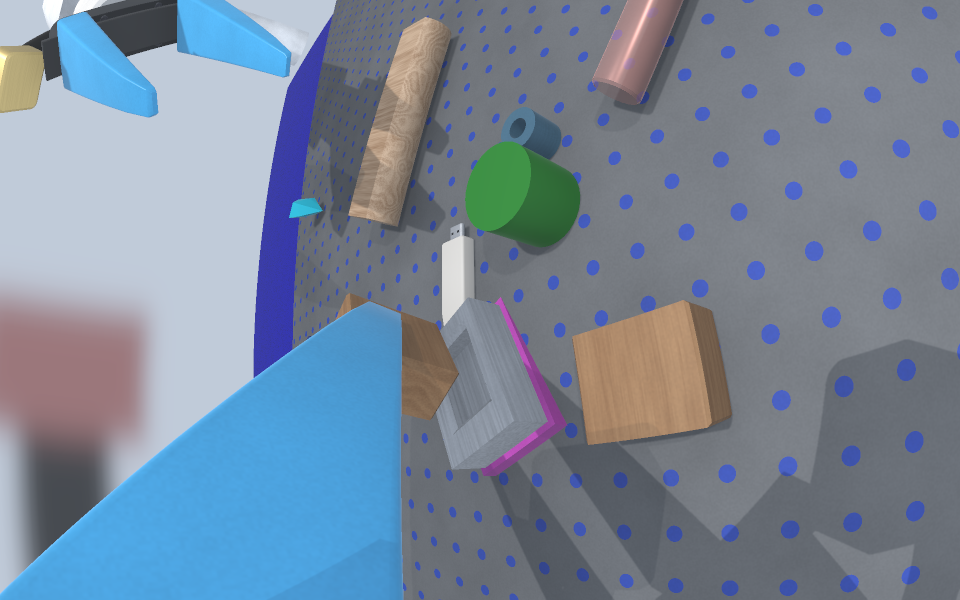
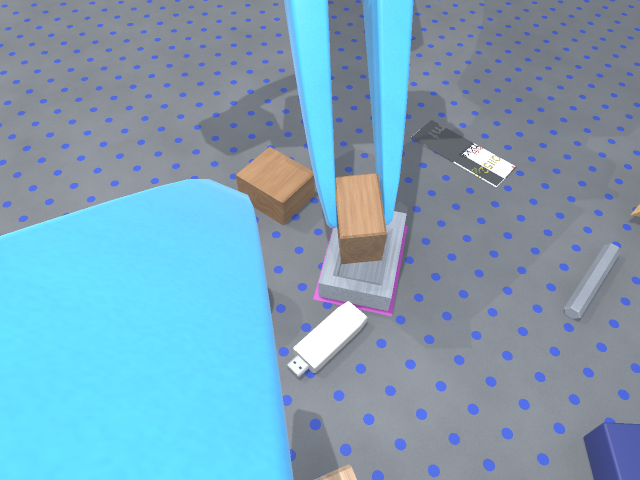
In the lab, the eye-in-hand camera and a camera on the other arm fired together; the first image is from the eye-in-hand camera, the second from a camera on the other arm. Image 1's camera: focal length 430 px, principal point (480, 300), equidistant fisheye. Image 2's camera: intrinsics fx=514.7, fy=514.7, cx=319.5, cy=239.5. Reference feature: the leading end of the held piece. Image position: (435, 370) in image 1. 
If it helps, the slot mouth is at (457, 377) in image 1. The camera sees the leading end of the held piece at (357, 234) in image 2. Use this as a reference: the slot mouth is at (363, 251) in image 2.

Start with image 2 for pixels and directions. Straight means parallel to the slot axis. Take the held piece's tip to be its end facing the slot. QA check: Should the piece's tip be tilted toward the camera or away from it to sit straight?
The tip should be tilted 10° toward the camera.
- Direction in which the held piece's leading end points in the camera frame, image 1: [0.82, 0.33, 0.47]
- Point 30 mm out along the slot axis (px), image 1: (380, 367)
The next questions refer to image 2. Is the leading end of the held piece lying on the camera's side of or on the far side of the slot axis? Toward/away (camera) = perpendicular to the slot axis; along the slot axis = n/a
Far side
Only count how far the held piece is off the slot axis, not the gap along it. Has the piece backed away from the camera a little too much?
Yes
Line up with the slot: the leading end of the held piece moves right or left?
Right
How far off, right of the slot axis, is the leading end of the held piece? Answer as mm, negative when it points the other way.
-3.8
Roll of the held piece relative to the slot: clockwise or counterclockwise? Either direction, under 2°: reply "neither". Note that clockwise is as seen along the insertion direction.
Counterclockwise
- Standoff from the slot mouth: 11.9 mm
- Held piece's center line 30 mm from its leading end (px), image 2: (359, 208)
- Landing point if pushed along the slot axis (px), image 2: (356, 247)
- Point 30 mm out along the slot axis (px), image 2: (368, 217)
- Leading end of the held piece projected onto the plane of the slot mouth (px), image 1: (464, 374)
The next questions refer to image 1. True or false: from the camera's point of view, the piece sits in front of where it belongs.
True
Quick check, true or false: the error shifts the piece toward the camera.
True
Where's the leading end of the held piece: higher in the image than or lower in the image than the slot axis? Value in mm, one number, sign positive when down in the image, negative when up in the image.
-1.3
